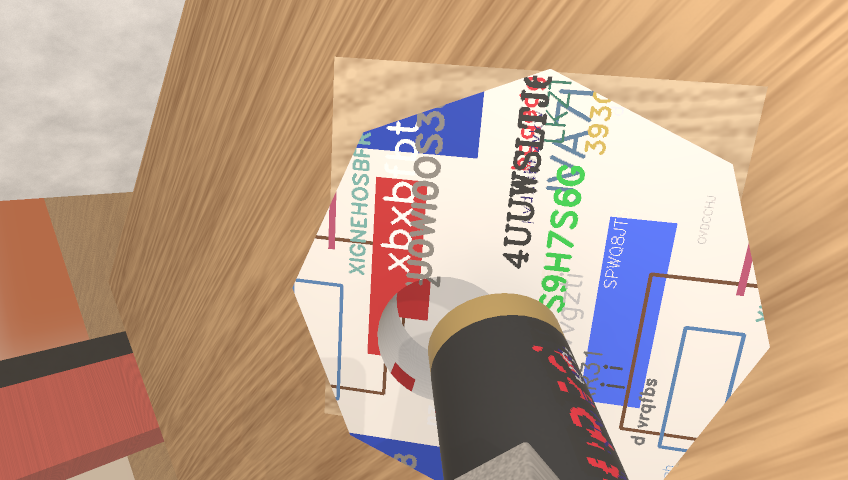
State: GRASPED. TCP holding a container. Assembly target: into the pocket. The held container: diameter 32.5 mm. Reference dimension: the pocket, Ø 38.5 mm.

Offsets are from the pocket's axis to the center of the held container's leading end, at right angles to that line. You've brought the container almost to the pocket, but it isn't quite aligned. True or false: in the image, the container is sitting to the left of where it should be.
False
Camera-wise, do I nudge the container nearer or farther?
farther
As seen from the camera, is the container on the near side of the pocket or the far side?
near
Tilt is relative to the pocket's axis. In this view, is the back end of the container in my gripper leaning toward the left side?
No
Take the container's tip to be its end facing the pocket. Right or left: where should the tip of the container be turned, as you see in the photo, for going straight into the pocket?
right
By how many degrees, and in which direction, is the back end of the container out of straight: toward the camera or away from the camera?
17°, away from the camera
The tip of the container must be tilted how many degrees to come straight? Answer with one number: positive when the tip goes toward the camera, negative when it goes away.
-17°
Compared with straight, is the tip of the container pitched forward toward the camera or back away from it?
The tip is pitched forward toward the camera.
